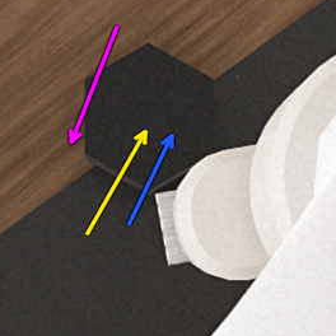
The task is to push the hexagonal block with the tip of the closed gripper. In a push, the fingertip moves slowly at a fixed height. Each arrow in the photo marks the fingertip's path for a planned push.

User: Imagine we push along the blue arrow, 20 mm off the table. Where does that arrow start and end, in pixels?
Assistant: From (129, 223) to (171, 135)

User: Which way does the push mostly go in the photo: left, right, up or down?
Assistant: up

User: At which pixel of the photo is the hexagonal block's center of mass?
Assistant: (148, 121)

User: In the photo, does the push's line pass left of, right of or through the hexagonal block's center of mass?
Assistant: Right of it

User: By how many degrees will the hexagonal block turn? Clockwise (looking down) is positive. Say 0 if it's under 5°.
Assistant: -41
